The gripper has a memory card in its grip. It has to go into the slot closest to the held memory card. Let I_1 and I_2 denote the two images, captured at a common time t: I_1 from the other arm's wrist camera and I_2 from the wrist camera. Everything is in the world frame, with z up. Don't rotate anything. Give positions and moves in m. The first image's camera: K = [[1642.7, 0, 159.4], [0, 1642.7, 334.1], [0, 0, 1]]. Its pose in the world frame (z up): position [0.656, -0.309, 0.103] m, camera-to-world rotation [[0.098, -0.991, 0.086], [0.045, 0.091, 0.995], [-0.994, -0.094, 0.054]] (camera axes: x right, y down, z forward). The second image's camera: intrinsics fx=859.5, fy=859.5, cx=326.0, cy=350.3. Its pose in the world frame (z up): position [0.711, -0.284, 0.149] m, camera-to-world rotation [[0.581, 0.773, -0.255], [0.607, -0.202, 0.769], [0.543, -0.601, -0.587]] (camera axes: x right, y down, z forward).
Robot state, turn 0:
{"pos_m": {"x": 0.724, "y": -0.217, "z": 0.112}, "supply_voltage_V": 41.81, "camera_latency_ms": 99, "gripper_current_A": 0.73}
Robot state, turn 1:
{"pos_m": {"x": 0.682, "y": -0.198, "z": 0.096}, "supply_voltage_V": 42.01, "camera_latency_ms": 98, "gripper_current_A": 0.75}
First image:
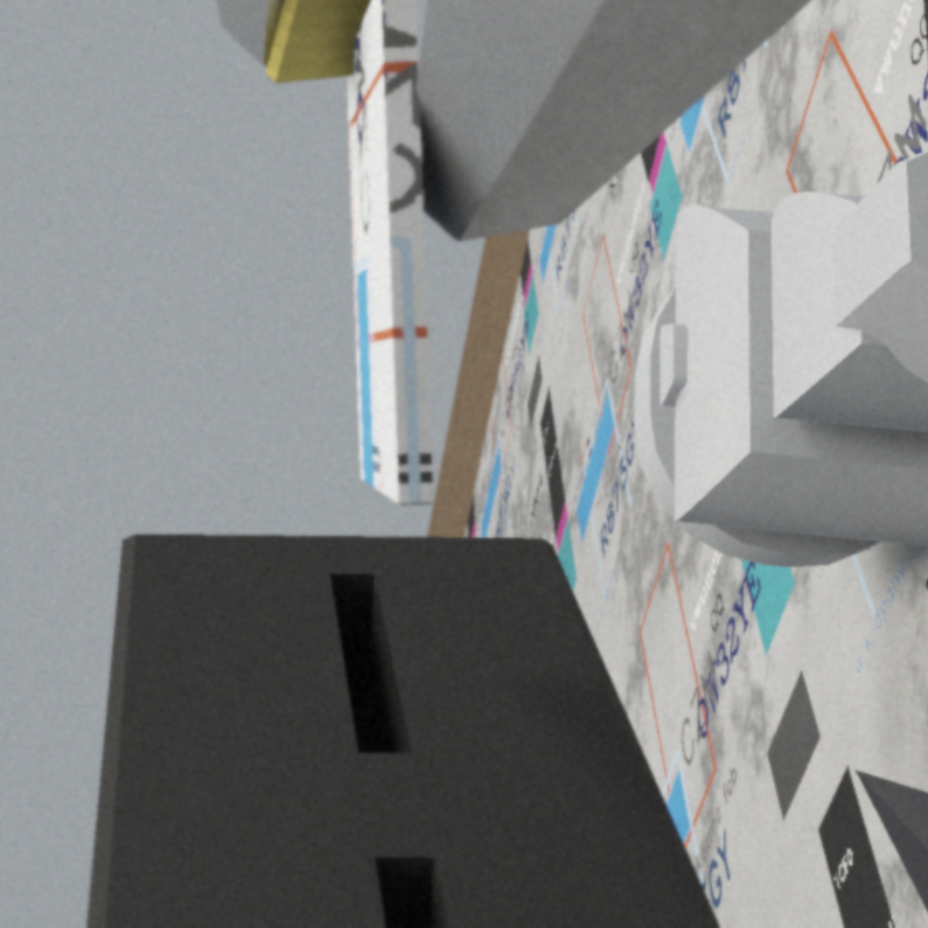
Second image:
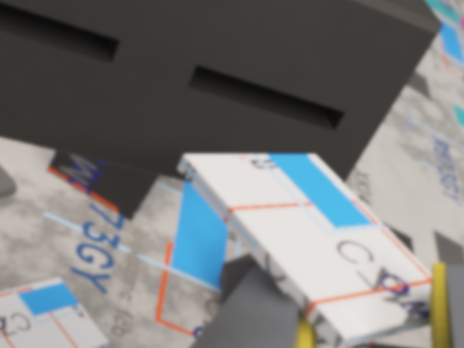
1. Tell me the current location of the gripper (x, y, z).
{"x": 0.682, "y": -0.198, "z": 0.096}

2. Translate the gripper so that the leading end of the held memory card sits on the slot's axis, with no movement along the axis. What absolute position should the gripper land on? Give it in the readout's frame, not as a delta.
{"x": 0.685, "y": -0.191, "z": 0.097}

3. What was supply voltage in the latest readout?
42.01 V

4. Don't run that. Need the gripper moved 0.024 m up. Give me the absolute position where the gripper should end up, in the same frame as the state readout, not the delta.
{"x": 0.682, "y": -0.198, "z": 0.120}

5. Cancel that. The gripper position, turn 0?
{"x": 0.724, "y": -0.217, "z": 0.112}
